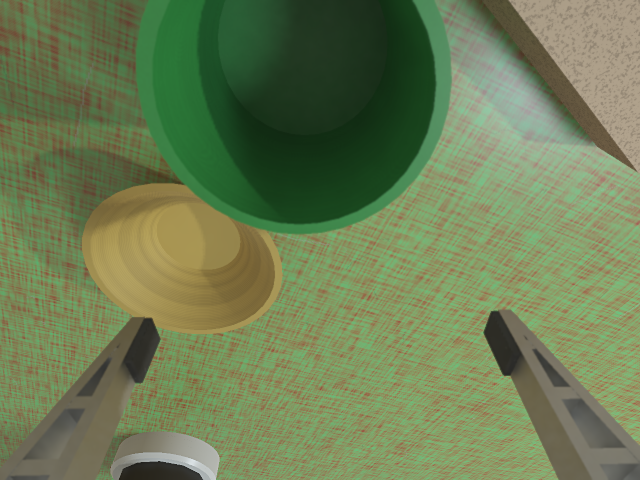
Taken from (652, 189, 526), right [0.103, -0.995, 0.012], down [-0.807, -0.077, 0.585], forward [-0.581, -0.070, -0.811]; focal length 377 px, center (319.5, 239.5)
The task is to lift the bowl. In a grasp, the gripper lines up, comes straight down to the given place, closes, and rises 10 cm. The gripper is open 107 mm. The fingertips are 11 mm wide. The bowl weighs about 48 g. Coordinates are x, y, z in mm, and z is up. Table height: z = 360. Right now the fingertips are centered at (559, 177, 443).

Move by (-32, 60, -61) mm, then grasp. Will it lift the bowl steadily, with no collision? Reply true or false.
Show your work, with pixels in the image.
Open fingertips: (84, 269) and (301, 265)
Their height above the table: 22 mm
Way in: clear.
The fingers overlap it by 7 mm from their tips.
Width at the pads: 89 mm
Once gripped, the pads press on it head-on.
Weight: about 48 g
Center of mass: (194, 248), 5 mm horizontally from the middle of where it's gripped
The pads can hold that.
Answer: true
